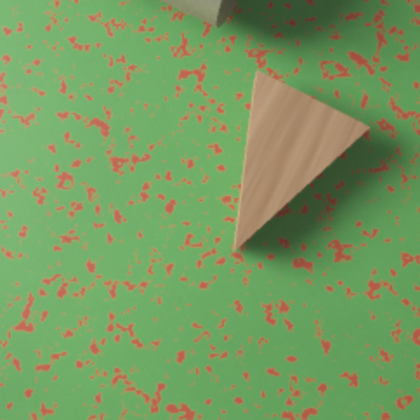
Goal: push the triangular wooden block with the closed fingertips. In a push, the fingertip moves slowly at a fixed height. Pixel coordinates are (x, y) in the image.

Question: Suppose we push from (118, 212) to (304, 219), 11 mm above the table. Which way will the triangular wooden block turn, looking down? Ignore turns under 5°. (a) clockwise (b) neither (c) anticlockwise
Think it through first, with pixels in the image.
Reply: In the image, it goes mostly right.
The center of mass is at (284, 152).
The push's line passes below the center of mass.
Pushing right, below the center of mass, turns it counterclockwise.
Answer: c
